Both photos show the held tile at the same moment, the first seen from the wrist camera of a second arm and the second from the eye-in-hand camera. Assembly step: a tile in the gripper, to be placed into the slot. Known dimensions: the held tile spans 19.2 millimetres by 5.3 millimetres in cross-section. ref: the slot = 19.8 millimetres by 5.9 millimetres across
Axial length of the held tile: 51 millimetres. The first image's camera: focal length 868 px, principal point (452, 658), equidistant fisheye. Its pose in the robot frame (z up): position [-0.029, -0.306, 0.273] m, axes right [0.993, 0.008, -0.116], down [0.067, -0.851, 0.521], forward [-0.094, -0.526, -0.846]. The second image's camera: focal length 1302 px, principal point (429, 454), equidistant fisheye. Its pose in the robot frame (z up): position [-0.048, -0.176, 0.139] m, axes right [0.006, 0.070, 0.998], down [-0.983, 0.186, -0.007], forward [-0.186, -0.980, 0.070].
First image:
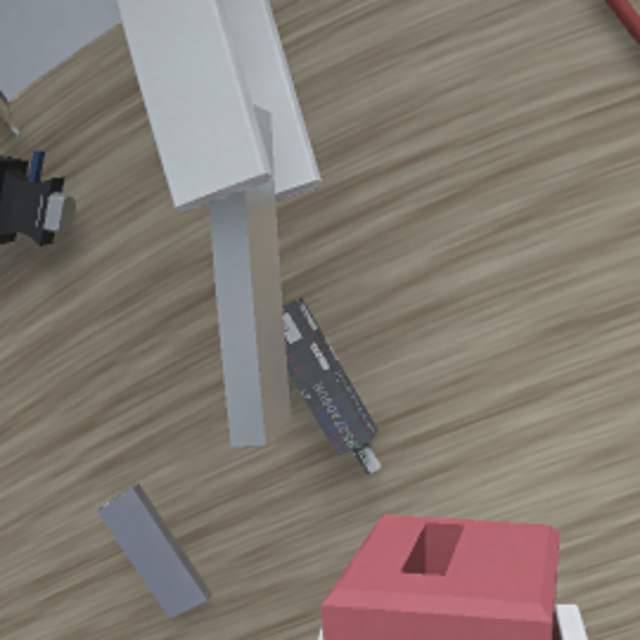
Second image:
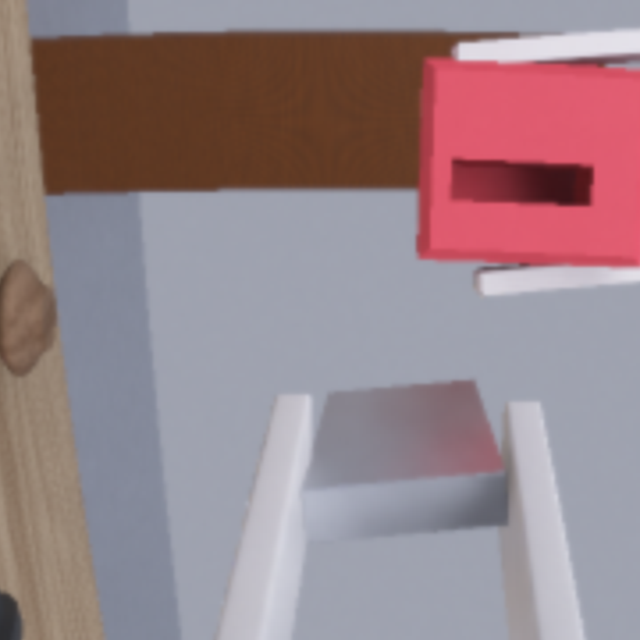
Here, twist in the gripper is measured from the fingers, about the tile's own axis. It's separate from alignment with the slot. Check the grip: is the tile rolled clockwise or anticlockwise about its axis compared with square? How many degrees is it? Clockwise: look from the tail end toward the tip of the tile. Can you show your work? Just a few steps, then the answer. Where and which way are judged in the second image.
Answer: Across its tip, its midline runs from (330, 411) to (475, 398)
Square in the fingers, that would run from (330, 403) to (476, 407)
So it's rolled about 7° anticlockwise
Answer: Anticlockwise, 7°
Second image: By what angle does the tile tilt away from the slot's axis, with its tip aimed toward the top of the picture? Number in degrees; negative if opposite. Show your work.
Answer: Tip at (403, 405)
50 mm back along its center line: (405, 505)
If it were straight, that would be at (398, 484)
The difference has a component of 20.7 px toward the bottom of the picture
At about 10.43 px/mm, that's 20.7 / 10.43 = 2.0 mm
Its tail end leans asin(2.0 / 50) = 2° that way, so its tip points toward the top of the picture
Answer: +2
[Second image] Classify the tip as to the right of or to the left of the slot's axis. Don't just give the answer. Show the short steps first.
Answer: Tip at (403, 405), slot at (522, 182)
Gap along the axis ≈ 12.0 mm
Pushed straight in, it lands at (403, 392)
Its miss has a component of 118.1 px to the left
Scale that way ≈ 7.19 px/mm
Offset = 118.1 / 7.19 = 16.4 mm
Answer: Left
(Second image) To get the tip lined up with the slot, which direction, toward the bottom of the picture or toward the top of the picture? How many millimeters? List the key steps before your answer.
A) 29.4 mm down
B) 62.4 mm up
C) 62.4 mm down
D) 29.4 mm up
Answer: Tip at (403, 405), slot at (522, 182)
Gap along the axis ≈ 12.0 mm
Pushed straight in, it lands at (403, 392)
Its miss has a component of 210.7 px toward the bottom of the picture
Scale that way ≈ 7.17 px/mm
Offset = 210.7 / 7.17 = 29.4 mm
Answer: D
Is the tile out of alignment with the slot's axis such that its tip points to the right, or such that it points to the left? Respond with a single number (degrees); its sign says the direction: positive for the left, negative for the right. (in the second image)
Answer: +1
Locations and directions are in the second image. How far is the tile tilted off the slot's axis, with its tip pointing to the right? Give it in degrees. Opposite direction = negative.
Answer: -1
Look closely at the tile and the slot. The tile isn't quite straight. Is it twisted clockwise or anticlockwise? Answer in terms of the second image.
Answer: anticlockwise
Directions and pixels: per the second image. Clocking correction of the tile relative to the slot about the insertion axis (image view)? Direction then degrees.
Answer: CW 7 deg
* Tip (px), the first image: (263, 431)
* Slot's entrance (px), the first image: (434, 547)
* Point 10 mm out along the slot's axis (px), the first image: (435, 477)
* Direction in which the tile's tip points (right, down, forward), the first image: [0.03, 0.88, 0.48]
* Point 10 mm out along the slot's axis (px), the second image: (528, 181)
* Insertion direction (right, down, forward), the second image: [-0.01, -0.19, 0.98]
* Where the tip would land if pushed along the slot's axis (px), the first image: (267, 503)
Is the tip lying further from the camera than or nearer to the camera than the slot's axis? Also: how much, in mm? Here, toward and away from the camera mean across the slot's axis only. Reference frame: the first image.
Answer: Further, 22.8 mm
